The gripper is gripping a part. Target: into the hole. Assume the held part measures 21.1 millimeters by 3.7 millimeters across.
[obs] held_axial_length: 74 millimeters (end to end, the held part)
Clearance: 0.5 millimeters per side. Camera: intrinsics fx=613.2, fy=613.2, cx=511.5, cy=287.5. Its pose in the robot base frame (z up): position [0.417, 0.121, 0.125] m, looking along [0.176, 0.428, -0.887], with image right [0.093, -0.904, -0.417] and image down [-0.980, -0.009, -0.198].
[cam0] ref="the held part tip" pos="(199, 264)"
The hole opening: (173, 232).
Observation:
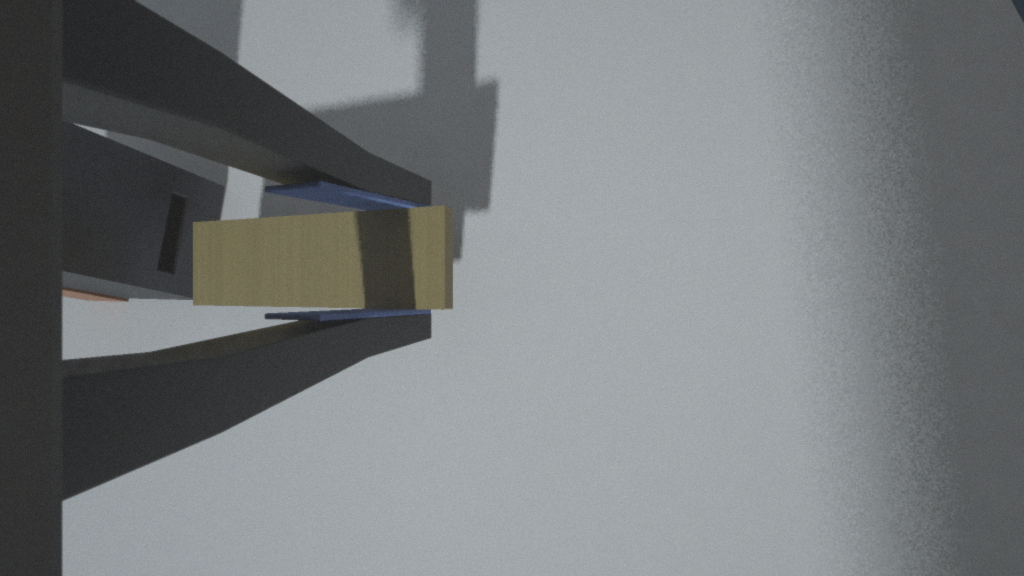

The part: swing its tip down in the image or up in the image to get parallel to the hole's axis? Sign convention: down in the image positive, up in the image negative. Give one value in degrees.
-1
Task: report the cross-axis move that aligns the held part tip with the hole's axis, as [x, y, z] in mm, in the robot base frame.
[10.2, 0.0, -4.7]
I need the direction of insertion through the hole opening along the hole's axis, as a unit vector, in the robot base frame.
[0.00, 1.00, 0.00]
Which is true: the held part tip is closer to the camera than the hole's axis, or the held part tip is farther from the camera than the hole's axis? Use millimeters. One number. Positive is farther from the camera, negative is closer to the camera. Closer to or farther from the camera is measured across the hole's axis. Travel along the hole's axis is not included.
-7.4
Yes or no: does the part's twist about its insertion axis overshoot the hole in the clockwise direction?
No
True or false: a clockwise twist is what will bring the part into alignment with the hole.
True
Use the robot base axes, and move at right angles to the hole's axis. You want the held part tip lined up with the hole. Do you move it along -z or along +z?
-z
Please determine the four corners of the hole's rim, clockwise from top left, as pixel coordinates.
(173, 192), (188, 198), (173, 273), (158, 269)
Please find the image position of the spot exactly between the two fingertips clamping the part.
(407, 260)
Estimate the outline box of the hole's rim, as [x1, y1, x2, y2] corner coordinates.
[158, 192, 188, 273]
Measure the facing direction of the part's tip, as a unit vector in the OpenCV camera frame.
[-0.90, 0.00, 0.43]
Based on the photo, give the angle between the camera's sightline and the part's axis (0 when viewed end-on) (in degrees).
38 deg
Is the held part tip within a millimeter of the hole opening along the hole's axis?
No
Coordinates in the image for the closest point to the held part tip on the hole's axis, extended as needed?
(221, 230)
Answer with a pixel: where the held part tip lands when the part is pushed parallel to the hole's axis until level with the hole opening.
(150, 264)
